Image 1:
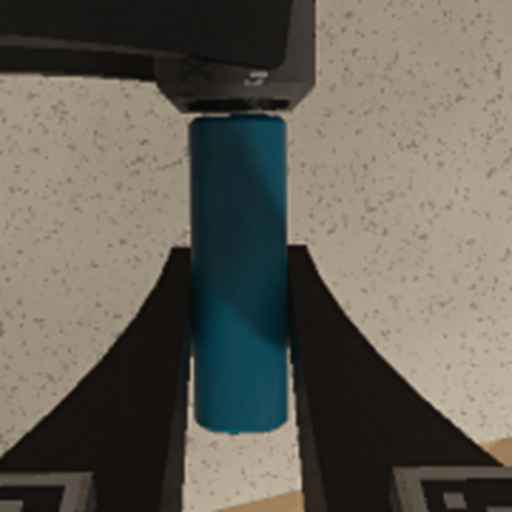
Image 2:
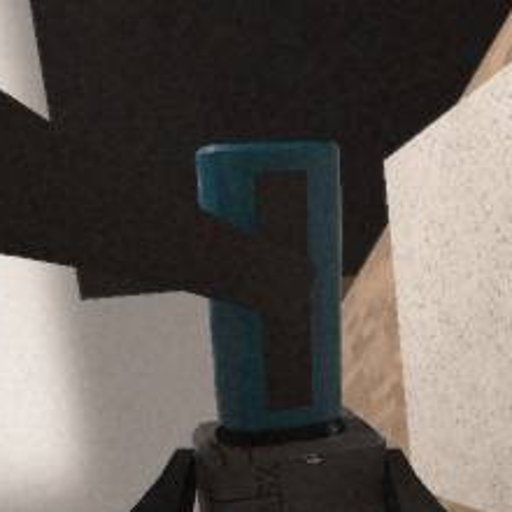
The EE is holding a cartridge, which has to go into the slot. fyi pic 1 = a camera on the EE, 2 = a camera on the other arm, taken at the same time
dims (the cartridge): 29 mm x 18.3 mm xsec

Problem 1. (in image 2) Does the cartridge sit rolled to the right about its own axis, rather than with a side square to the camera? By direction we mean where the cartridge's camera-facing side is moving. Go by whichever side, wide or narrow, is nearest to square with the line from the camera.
yes
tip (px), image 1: [237, 119]
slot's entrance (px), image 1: [236, 105]
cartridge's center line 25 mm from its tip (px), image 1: [239, 248]
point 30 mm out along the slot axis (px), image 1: [239, 260]
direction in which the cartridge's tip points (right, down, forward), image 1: [-0.02, -0.99, -0.10]
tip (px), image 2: [279, 418]
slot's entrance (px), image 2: [280, 428]
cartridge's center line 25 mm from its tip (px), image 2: [275, 311]
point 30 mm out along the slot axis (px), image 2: [274, 299]
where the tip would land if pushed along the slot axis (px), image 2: [280, 428]
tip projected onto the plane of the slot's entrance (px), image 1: [236, 105]

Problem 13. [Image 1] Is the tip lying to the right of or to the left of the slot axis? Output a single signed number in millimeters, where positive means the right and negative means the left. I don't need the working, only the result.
0.0
